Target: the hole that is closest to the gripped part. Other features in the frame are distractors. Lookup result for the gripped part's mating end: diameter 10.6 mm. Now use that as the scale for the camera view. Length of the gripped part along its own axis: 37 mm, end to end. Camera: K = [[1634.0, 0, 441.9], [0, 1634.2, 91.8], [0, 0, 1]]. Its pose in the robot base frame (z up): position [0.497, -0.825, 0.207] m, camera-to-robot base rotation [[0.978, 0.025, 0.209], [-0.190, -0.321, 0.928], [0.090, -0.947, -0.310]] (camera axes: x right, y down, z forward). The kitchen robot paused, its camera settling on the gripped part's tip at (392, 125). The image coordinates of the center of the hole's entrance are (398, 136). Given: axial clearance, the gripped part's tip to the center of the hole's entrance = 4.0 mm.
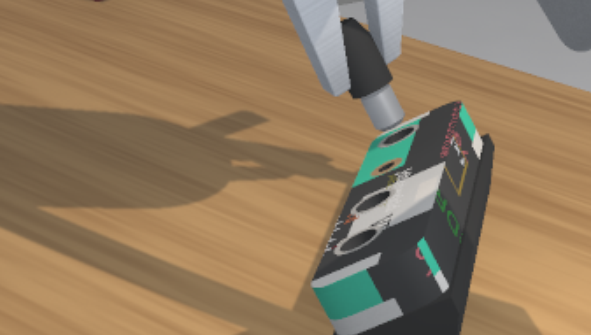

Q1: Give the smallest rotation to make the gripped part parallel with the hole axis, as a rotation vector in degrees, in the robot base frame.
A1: [0, 0, 0]

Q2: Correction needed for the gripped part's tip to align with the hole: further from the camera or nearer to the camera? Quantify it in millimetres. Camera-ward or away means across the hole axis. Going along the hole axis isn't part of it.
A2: Unclear from this view: somewhere between 7.0 mm nearer and 3.0 mm further. A closer look or another angle would help.

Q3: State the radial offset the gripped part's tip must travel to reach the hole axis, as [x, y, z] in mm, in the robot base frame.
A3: [0.1, 0.0, 0.1]

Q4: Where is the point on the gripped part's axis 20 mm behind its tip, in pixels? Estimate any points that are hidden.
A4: (364, 71)

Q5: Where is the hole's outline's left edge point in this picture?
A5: (382, 144)

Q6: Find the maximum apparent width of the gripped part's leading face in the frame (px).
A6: 23

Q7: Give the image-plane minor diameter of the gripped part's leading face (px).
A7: 5

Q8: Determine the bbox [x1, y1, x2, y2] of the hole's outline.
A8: [382, 127, 414, 145]

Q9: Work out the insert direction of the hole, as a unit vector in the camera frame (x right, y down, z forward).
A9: [0.44, 0.87, 0.23]

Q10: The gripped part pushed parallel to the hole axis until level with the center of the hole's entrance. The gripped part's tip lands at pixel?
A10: (398, 136)

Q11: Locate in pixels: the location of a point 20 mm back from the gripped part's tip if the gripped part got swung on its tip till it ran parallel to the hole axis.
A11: (364, 71)
